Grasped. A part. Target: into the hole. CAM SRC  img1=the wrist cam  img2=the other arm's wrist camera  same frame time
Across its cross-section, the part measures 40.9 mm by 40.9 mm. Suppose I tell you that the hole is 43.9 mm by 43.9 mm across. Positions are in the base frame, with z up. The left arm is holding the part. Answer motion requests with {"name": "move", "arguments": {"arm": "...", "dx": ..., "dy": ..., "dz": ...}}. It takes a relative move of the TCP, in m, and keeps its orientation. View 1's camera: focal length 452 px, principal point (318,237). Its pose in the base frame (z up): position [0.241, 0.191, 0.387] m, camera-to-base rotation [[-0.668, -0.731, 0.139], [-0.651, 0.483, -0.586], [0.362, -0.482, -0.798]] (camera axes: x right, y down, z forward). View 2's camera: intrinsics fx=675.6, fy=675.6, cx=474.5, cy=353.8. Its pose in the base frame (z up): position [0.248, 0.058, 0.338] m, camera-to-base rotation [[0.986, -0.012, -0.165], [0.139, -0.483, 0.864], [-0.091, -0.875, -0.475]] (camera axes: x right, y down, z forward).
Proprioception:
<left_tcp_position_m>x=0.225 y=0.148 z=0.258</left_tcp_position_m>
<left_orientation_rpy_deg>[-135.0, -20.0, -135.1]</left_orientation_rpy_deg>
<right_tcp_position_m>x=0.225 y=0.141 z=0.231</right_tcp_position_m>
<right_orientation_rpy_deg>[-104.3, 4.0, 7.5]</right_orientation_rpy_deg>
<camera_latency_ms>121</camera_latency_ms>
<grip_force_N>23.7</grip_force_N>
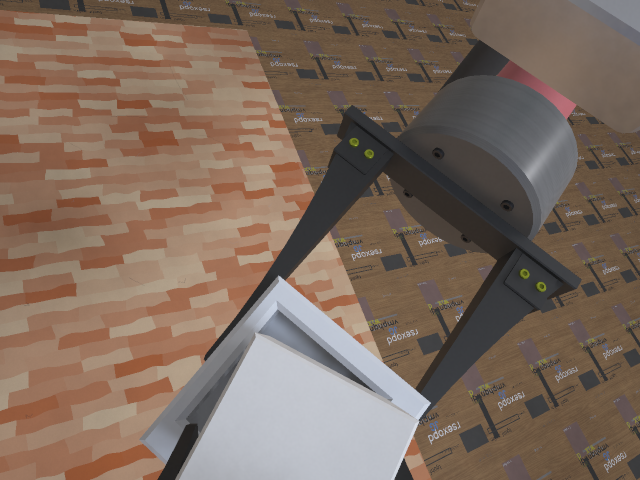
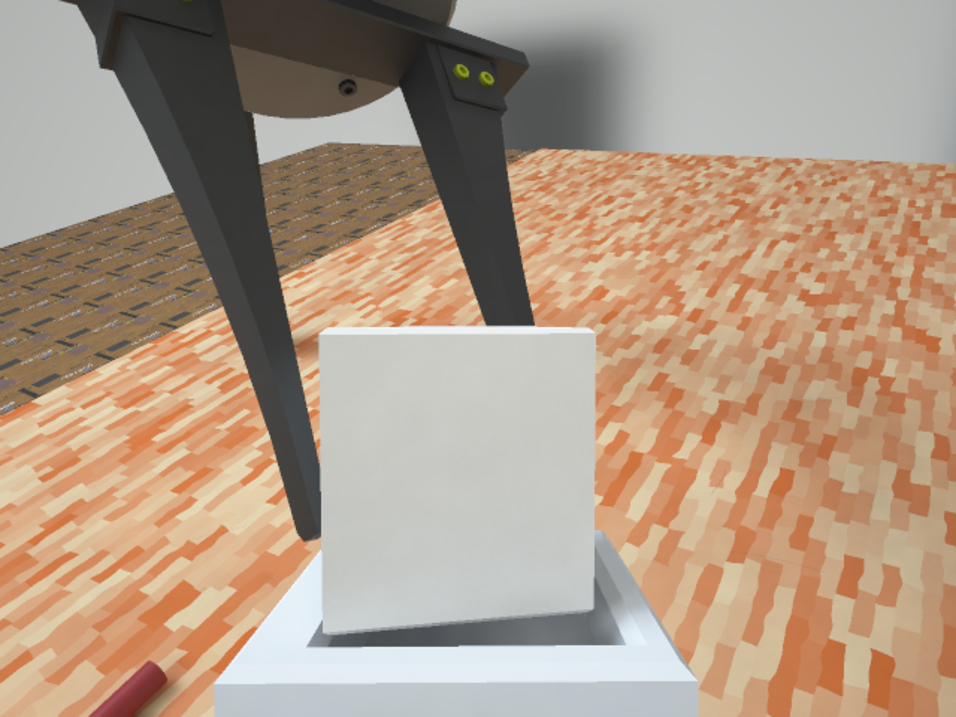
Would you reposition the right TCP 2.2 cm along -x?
{"name": "move", "arguments": {"arm": "right", "dx": -0.022, "dy": 0.000, "dz": 0.000}}
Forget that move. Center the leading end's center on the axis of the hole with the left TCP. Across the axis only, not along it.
{"name": "move", "arguments": {"arm": "left", "dx": 0.006, "dy": -0.001, "dz": 0.000}}
